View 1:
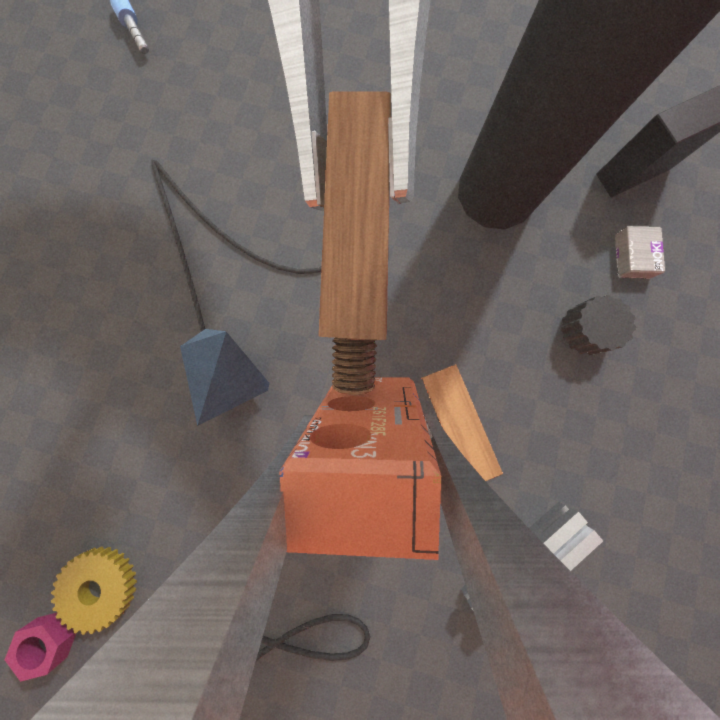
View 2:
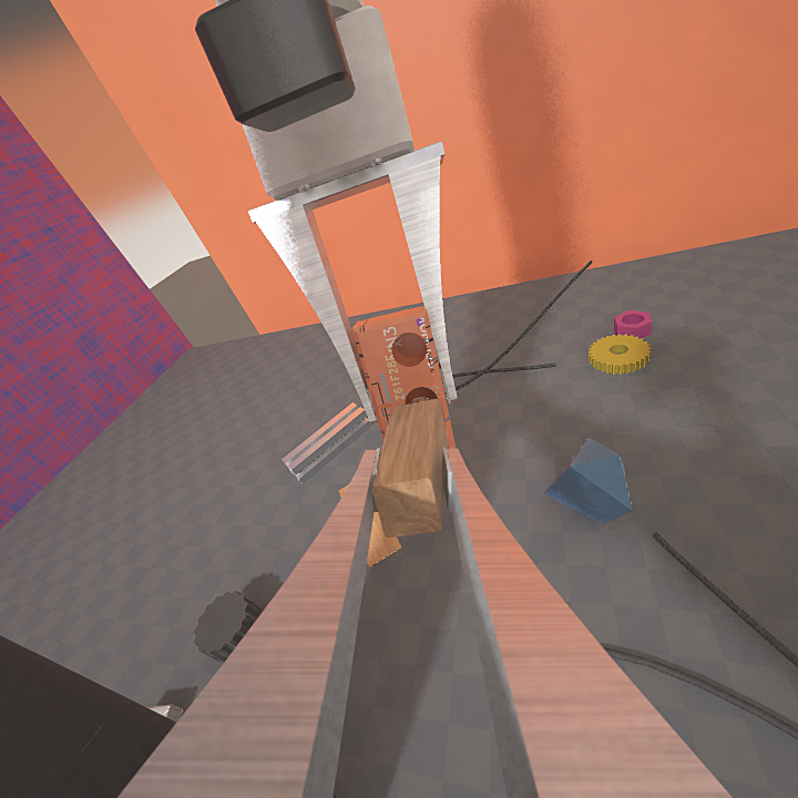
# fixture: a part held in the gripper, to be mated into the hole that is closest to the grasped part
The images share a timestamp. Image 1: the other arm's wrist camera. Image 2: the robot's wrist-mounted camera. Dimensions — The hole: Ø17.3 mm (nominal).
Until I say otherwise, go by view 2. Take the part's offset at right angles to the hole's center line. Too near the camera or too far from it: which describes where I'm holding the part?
Too far from it.
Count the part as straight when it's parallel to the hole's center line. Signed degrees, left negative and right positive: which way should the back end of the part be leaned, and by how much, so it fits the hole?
+4°
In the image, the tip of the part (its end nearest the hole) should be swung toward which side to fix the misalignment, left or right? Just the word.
left
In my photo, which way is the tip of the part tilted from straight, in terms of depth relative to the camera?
Away from the camera
